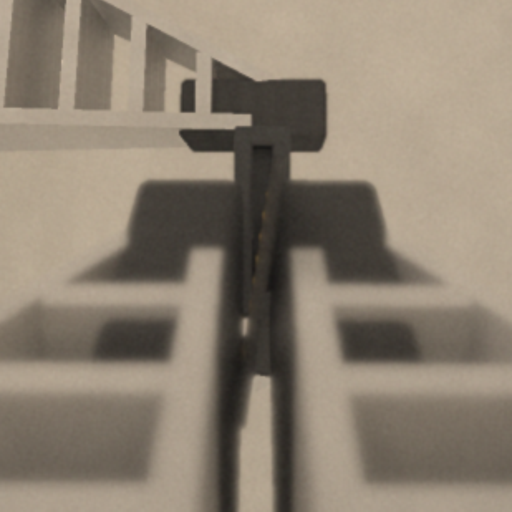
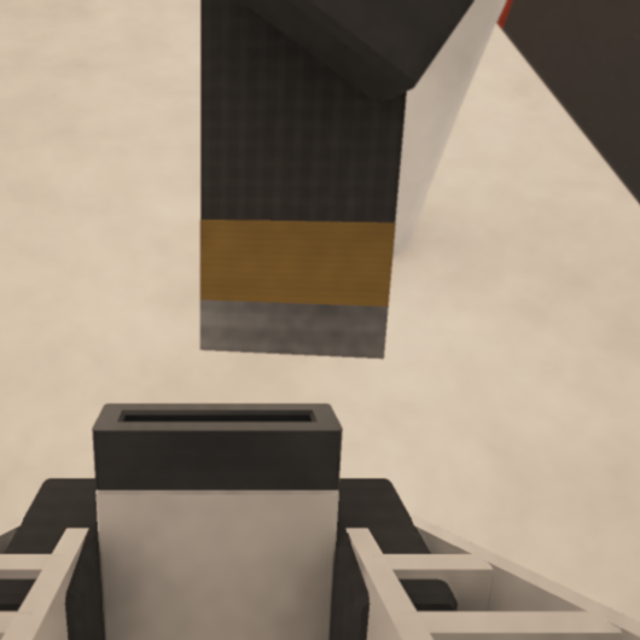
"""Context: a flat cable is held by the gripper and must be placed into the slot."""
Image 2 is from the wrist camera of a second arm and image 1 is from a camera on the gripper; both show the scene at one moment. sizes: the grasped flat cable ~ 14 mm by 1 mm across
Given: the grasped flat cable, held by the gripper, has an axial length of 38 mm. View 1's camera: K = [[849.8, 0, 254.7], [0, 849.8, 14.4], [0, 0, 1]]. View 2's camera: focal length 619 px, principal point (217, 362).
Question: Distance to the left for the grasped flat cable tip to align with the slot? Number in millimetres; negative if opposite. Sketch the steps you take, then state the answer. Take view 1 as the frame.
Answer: Tip at (261, 273), slot at (262, 216)
Gap along the axis ≈ 5.3 mm
Pushed straight in, it lands at (261, 273)
Its miss has a component of 1.2 px to the left
Scale that way ≈ 9.67 px/mm
Offset = 1.2 / 9.67 = 0.1 mm
Answer: -0.1

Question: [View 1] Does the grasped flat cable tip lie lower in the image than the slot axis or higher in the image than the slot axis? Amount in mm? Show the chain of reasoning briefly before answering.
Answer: Tip at (261, 273), slot at (262, 216)
Gap along the axis ≈ 5.3 mm
Pushed straight in, it lands at (261, 273)
Its miss has a component of 56.7 px toward the bottom of the picture
Scale that way ≈ 10.01 px/mm
Offset = 56.7 / 10.01 = 5.7 mm
Answer: lower, 5.7 mm

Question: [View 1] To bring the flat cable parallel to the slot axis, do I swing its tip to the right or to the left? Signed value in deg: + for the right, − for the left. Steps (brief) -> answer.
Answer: Tip at (261, 273)
30 mm back along its center line: (260, 282)
If it were straight, that would be at (263, 278)
The difference has a component of 3.3 px to the left
At about 15.96 px/mm, that's 3.3 / 15.96 = 0.2 mm
Its back end leans asin(0.2 / 30) = 0° that way
Answer: 0

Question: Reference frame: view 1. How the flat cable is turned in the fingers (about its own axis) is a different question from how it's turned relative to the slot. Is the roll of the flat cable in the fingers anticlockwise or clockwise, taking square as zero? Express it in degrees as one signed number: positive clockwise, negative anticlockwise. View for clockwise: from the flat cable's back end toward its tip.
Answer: 9

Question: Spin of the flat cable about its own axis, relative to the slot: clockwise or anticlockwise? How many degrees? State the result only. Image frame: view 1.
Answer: clockwise, 9°

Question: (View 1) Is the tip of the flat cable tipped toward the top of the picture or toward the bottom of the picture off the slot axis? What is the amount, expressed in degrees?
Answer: 0°

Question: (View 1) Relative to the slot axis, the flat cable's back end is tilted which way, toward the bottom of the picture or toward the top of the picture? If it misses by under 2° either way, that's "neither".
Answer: neither

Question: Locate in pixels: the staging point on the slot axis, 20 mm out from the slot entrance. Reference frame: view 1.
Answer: (263, 203)

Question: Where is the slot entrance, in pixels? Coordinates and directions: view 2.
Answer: (217, 416)

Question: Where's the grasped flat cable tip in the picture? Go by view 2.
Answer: (290, 352)

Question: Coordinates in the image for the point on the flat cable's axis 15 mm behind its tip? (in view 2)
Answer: (299, 148)

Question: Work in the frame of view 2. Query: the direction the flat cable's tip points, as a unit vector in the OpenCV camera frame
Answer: [-0.01, 0.96, 0.28]

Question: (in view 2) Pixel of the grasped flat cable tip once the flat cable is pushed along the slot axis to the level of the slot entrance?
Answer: (288, 416)
